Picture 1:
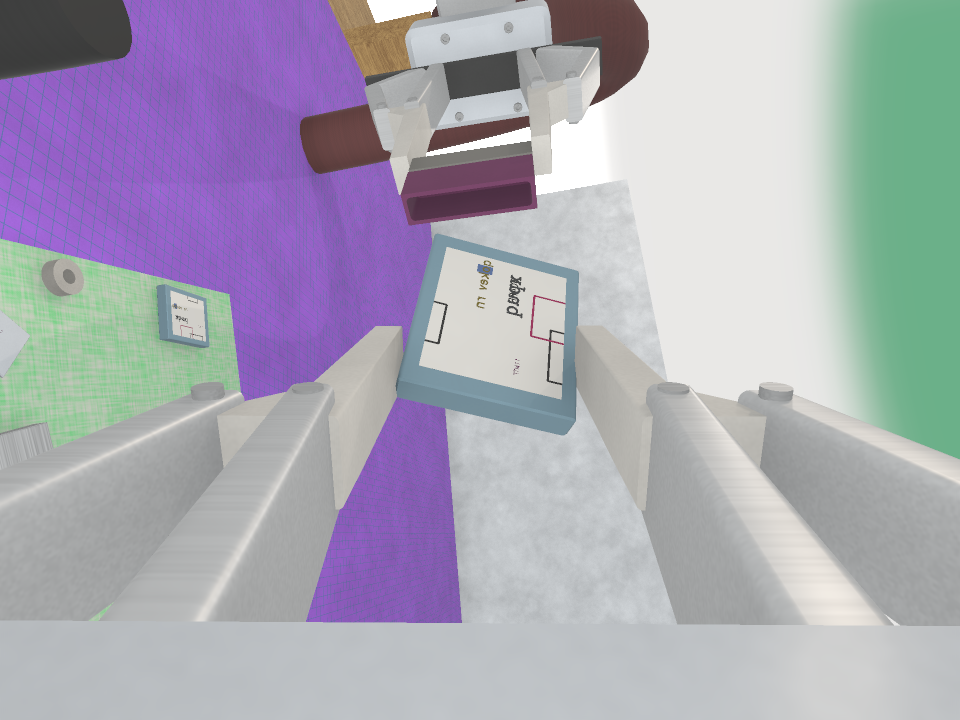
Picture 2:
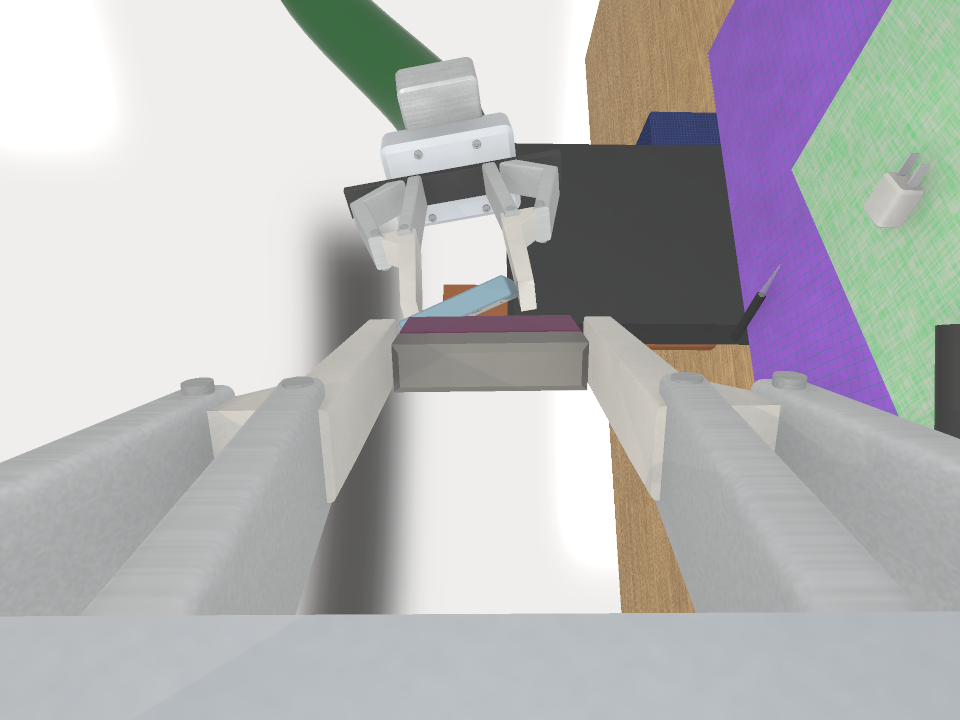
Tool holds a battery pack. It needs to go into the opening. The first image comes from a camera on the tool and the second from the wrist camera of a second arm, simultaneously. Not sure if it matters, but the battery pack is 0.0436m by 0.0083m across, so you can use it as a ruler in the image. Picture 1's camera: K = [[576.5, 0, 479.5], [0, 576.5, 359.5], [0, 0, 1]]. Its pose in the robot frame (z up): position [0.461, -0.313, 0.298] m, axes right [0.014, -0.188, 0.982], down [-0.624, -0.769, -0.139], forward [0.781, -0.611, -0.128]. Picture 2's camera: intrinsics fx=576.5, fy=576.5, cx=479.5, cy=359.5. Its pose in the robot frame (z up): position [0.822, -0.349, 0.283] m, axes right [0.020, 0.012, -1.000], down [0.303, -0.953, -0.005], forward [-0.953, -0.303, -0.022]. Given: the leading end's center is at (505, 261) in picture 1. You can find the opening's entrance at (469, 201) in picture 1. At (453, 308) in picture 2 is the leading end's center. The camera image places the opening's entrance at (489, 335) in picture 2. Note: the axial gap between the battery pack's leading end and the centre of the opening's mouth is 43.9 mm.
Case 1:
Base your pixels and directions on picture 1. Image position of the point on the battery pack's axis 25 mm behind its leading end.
(496, 324)
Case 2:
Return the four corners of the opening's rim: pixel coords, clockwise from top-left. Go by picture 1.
(405, 198), (530, 180), (532, 205), (411, 221)
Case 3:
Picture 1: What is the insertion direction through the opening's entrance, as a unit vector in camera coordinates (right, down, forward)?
[0.04, -0.65, 0.76]
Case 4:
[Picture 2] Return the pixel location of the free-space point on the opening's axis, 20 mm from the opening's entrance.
(489, 321)
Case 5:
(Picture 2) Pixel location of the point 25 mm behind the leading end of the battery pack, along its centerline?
(464, 307)
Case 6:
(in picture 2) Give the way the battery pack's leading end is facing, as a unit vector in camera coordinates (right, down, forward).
[-0.13, 0.10, -0.99]
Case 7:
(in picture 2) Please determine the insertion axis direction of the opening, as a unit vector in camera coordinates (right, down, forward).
[-0.01, 0.27, -0.96]
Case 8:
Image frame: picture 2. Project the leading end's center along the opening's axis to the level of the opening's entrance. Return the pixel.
(445, 335)
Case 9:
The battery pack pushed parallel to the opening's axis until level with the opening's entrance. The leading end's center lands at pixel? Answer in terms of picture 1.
(505, 196)
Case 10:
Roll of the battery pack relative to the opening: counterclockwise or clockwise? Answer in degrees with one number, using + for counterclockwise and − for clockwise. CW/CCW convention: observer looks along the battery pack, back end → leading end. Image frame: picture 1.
-23.7
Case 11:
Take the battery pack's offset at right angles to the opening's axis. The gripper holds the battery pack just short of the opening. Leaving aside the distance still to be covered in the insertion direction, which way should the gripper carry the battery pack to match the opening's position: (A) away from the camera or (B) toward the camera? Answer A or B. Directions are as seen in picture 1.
A
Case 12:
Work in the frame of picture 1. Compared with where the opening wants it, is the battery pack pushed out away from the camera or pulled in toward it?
Pulled in
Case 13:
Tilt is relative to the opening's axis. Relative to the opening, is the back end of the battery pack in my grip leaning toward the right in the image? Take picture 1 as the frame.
No
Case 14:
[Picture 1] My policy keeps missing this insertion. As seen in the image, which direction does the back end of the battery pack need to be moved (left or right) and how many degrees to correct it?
Right, 4.1 degrees
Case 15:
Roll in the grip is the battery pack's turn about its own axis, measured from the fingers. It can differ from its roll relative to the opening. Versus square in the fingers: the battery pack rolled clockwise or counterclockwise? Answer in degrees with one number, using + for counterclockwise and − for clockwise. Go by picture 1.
-14.1
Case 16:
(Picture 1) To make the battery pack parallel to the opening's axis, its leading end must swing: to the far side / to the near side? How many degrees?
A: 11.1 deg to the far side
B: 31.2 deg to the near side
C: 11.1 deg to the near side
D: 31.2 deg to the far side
A
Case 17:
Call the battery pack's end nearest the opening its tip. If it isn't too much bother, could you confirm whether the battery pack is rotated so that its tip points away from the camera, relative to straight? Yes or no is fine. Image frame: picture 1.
No
